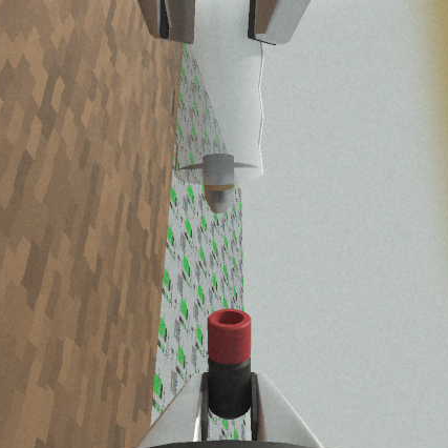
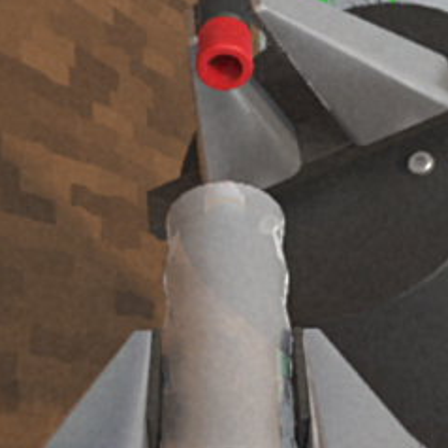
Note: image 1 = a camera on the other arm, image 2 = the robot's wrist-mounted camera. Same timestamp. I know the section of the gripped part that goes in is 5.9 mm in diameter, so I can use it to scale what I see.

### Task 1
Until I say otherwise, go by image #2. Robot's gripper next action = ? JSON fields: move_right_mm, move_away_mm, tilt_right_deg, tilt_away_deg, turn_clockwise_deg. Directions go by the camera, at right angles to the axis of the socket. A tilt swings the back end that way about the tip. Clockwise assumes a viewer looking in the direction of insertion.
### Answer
{"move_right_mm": 0.1, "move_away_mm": -3.6, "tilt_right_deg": 0, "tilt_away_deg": -2, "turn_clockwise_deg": 0}
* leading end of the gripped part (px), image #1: (219, 210)
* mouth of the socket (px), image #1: (229, 317)
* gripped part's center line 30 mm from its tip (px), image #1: (215, 48)
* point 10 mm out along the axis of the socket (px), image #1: (229, 275)
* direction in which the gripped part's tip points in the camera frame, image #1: [0.02, 0.92, 0.39]
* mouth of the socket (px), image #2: (224, 69)
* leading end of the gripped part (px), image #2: (224, 186)
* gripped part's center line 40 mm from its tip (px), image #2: (227, 420)
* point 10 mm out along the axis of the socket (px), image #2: (224, 106)
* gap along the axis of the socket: 25 mm
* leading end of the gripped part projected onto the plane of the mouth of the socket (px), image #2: (223, 86)
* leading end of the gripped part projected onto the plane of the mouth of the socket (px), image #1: (220, 324)
